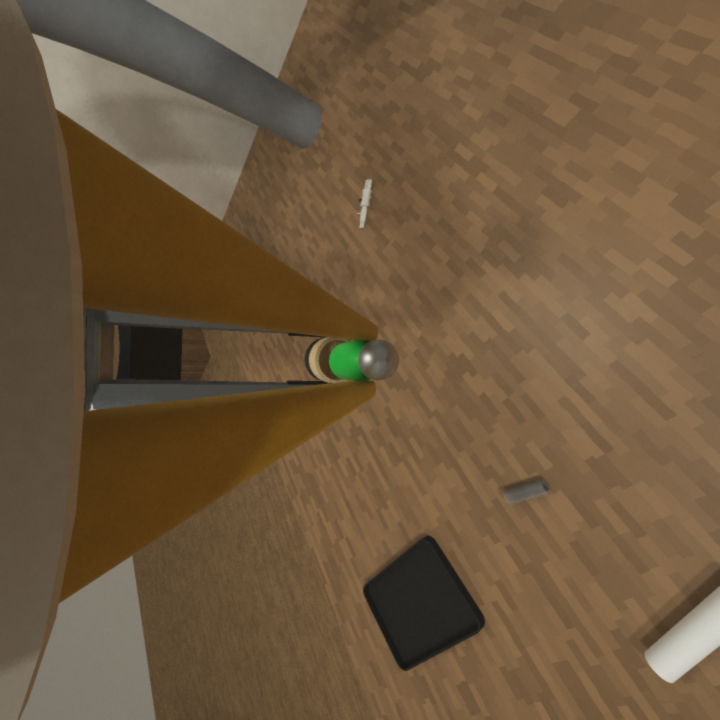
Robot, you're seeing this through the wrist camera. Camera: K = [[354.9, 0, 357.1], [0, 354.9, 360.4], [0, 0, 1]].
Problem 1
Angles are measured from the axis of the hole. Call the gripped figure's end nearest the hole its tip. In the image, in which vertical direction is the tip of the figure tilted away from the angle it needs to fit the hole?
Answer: Down
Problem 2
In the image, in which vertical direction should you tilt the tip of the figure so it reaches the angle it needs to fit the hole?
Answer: Up
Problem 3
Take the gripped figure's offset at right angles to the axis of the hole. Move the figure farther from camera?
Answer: Yes
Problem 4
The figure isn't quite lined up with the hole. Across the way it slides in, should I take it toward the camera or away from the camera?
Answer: away
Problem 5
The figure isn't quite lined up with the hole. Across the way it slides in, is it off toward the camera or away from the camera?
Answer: toward
